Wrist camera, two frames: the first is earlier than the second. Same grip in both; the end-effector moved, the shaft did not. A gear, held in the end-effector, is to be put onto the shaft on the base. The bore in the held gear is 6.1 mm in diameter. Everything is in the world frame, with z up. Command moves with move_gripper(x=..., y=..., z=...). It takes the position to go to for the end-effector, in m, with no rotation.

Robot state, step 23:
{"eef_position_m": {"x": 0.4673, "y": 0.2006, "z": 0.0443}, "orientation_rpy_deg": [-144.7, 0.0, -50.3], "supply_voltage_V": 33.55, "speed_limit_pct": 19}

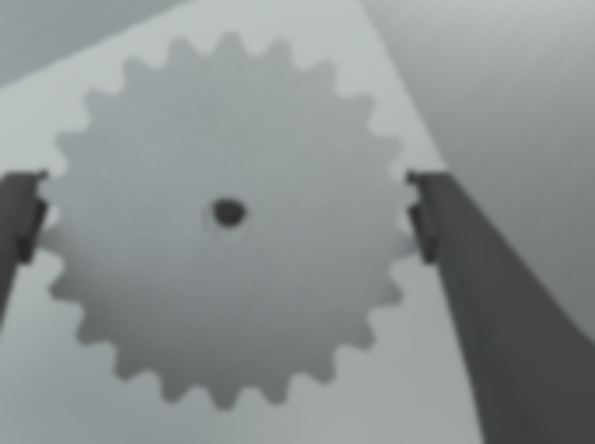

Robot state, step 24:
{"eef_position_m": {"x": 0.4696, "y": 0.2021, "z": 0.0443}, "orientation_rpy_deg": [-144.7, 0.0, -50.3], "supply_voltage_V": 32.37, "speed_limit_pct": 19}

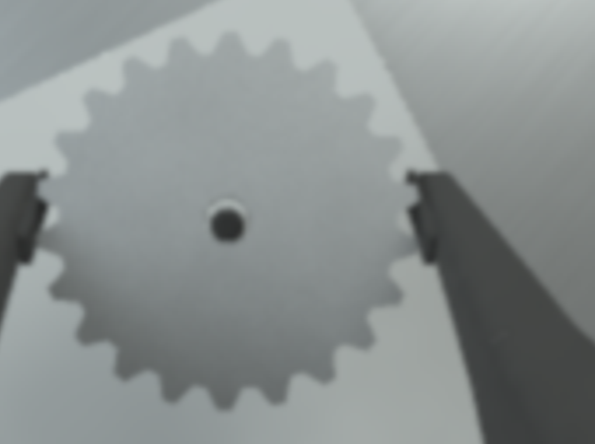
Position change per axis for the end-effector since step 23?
{"x": 0.0023, "y": 0.0015, "z": 0.0000}
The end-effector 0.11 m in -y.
move_gripper(x=0.4696, y=0.0921, z=0.0443)
